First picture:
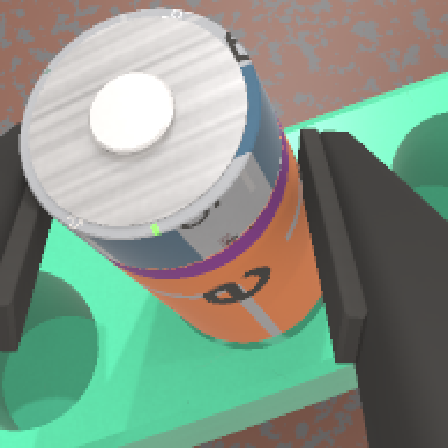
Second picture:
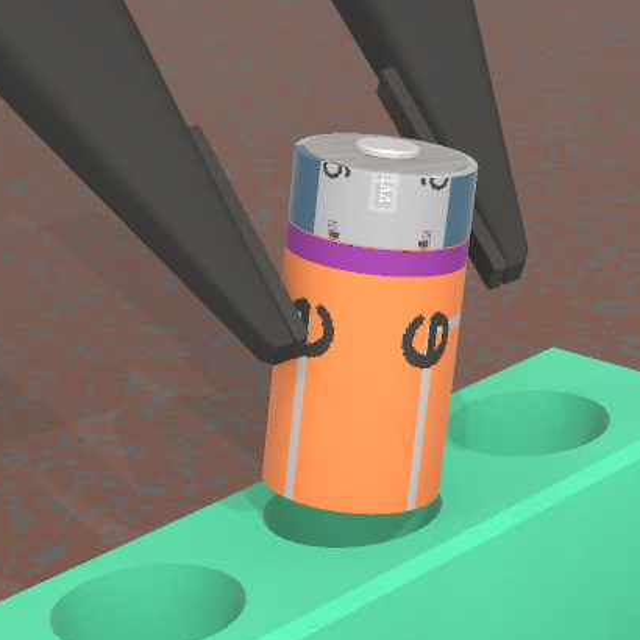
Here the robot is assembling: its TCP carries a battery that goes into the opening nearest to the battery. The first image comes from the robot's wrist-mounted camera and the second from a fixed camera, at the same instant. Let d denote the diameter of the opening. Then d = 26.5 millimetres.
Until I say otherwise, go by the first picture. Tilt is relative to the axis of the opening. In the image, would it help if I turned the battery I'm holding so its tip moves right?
No
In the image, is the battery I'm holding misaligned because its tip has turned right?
Yes
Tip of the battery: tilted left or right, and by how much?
Right by 11°
